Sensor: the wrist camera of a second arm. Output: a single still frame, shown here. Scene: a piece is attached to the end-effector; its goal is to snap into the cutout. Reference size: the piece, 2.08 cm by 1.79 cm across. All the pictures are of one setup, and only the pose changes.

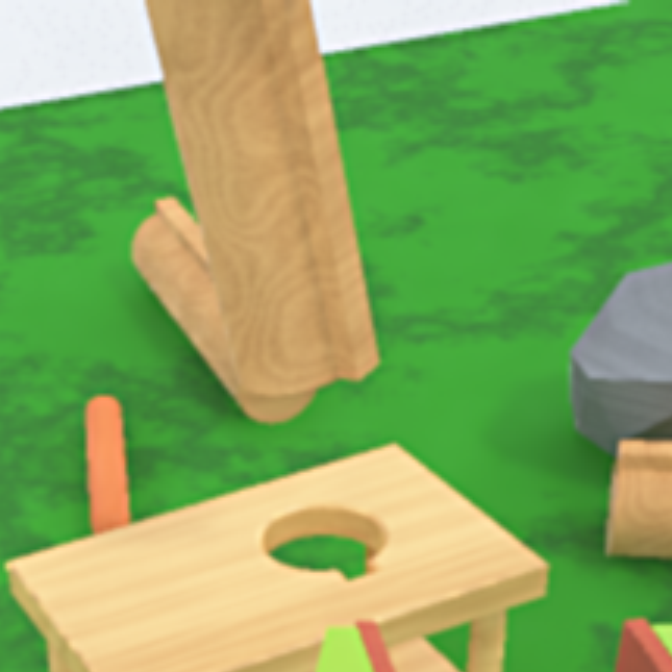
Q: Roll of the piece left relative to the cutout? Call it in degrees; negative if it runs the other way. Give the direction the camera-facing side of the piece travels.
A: -23
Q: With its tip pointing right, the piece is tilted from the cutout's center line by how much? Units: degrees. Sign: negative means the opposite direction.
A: 11
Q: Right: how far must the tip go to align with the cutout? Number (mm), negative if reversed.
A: 3.2
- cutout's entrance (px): [322, 535]

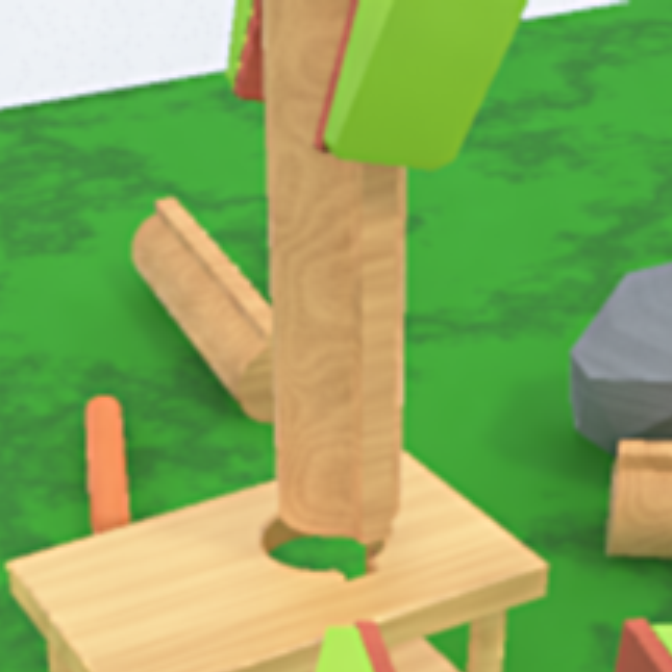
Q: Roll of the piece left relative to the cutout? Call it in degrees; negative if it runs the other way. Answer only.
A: 3
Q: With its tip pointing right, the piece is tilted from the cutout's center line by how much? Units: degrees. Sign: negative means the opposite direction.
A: 1
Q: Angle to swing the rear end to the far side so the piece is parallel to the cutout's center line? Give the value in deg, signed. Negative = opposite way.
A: -3
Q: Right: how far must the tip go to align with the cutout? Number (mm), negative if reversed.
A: -2.4
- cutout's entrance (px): [322, 535]

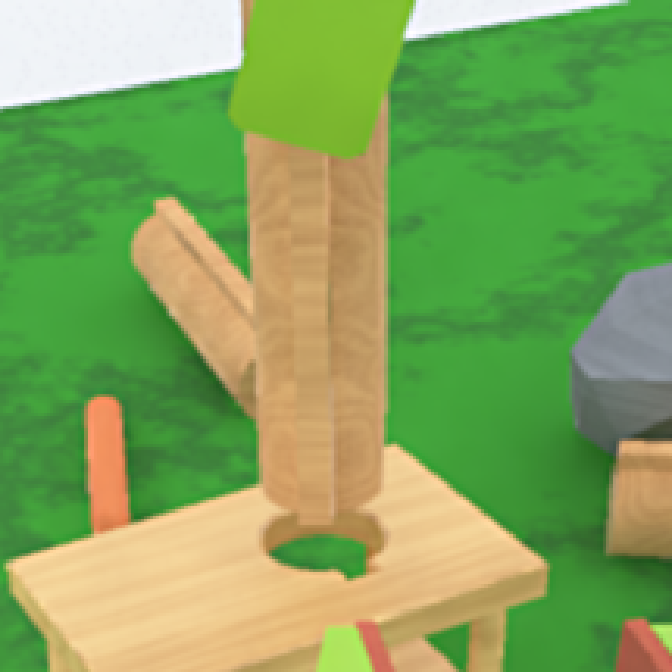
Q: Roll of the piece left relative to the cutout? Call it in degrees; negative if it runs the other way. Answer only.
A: 34
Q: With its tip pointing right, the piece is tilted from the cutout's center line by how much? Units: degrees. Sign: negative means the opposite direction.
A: 1
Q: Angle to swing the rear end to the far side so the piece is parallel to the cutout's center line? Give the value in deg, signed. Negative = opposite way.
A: -1
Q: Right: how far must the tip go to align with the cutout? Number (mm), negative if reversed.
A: 0.0
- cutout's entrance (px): [322, 535]

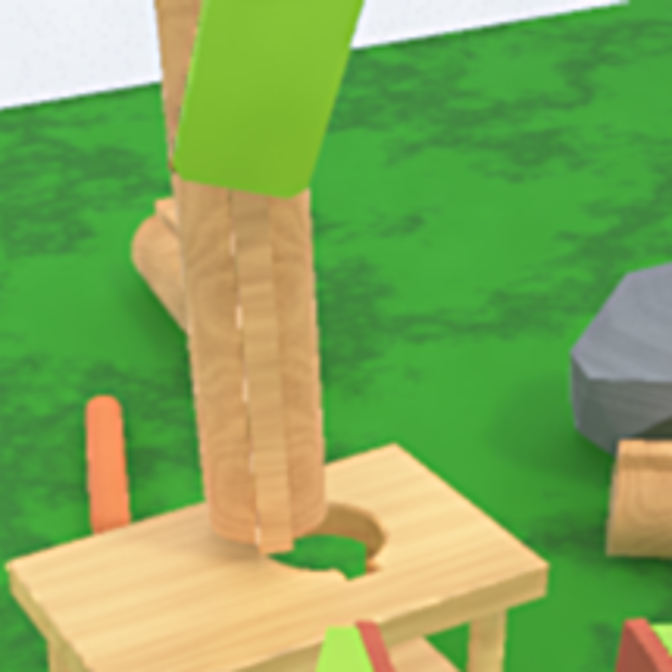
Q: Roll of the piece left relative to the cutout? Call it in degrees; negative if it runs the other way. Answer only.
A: 21
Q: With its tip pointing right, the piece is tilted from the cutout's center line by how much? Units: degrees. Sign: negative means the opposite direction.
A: 3
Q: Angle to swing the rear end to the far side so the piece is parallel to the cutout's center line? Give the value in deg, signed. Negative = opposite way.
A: -2
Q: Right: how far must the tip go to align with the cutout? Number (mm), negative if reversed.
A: 8.3
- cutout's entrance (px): [322, 535]

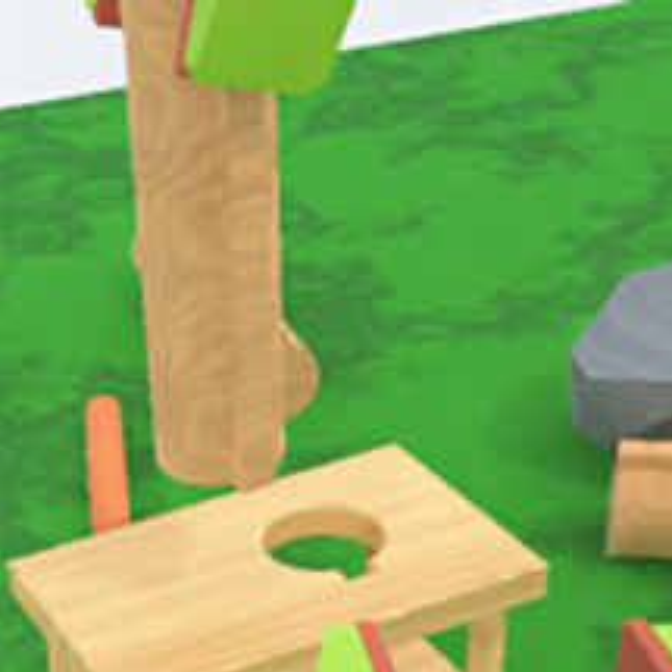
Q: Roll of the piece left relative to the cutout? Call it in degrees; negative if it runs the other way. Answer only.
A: 0
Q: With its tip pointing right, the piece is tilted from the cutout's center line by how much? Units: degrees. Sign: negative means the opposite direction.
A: 1
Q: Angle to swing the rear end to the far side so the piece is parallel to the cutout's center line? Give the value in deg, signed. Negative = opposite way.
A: 1
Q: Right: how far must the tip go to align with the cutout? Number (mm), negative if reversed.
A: 14.6
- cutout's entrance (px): [322, 535]

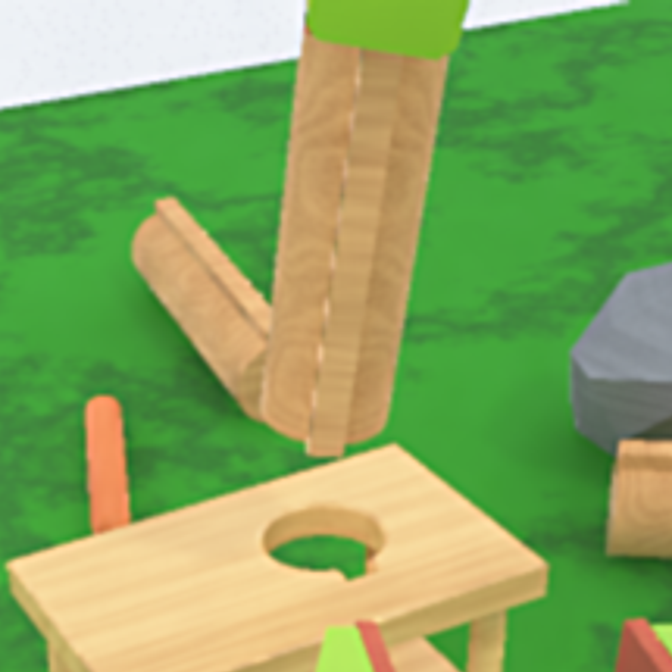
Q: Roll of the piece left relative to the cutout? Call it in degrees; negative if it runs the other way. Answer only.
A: 28
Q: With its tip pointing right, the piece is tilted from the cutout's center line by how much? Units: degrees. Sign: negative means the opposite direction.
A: -7
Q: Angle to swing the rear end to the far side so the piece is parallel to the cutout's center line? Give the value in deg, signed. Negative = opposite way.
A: 3
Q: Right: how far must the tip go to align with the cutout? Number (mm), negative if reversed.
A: -0.1
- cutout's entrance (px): [322, 535]

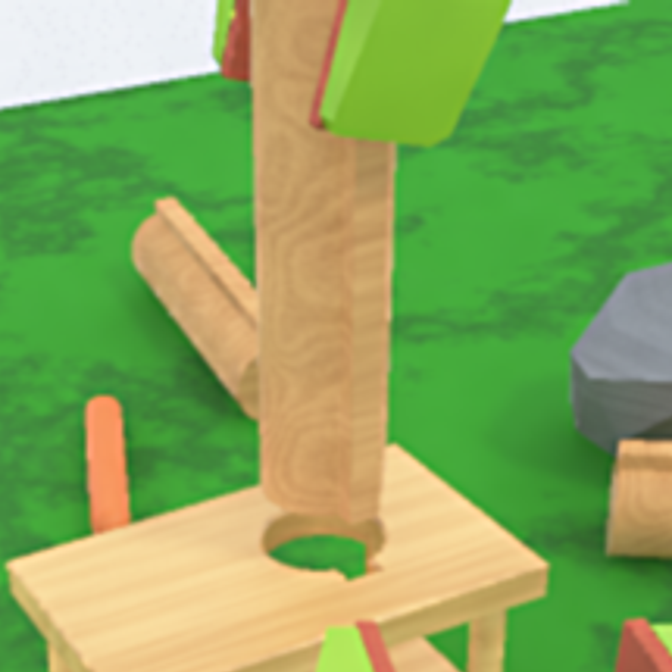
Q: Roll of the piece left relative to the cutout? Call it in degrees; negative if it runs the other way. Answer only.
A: 0
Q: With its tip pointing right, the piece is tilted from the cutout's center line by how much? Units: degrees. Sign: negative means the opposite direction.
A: 0
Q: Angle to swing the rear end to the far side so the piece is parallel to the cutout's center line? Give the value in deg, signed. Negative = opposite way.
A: 0
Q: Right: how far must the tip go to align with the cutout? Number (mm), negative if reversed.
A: 0.0
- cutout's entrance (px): [322, 535]

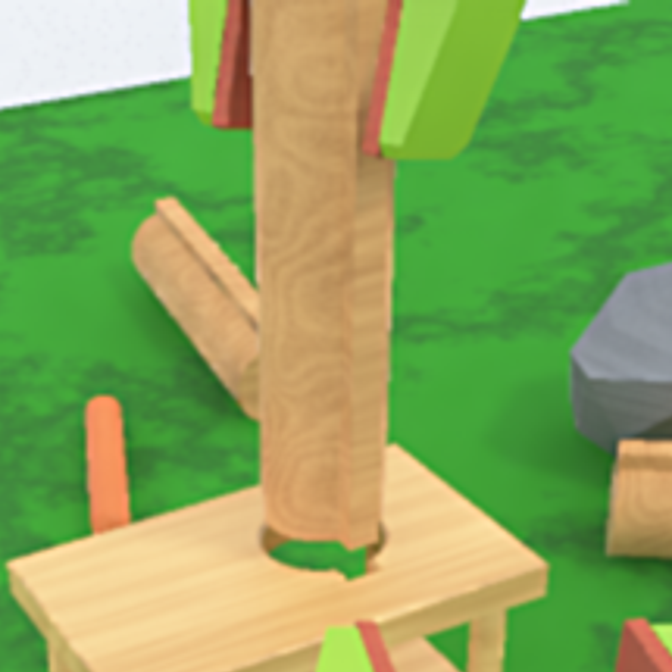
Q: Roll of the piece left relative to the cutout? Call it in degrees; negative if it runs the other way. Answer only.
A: 0
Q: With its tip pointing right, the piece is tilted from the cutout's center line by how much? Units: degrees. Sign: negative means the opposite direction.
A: 0
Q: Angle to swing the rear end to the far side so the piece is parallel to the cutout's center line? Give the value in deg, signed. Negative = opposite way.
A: 0
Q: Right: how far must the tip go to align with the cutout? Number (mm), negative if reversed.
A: 0.0
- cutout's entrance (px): [322, 535]
